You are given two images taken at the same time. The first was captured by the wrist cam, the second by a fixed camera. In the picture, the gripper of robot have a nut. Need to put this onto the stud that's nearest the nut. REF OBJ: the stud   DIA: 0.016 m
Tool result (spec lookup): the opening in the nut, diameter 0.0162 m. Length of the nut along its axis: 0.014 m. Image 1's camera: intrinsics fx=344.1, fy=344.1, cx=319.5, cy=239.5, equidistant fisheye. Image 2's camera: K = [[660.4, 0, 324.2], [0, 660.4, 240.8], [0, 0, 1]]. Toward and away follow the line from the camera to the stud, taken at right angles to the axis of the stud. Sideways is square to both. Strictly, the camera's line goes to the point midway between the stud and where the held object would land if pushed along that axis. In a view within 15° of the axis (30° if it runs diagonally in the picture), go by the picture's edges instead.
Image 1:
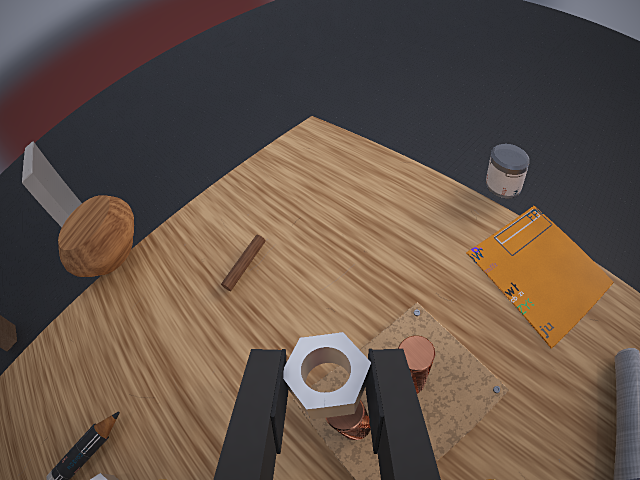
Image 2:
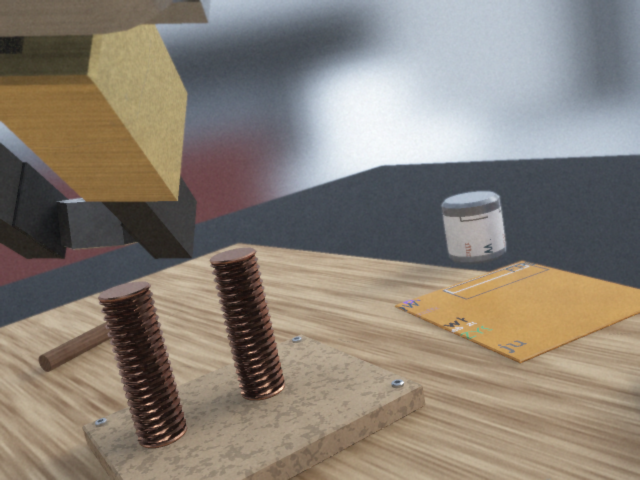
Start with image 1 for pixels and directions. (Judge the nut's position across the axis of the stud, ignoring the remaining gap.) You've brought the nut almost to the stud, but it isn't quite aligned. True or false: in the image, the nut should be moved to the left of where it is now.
False
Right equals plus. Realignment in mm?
3.7 mm
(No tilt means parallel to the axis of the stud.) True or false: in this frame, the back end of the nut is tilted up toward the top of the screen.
True
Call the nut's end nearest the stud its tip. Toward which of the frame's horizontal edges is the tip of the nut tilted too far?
Toward the bottom edge
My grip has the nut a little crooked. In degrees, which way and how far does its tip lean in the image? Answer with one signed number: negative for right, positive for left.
6.2°
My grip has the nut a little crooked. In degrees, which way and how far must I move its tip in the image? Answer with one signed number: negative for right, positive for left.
-6.2°
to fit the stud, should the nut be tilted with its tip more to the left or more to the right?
right
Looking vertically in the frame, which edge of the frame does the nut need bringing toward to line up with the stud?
The bottom edge
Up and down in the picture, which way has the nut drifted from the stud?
Up
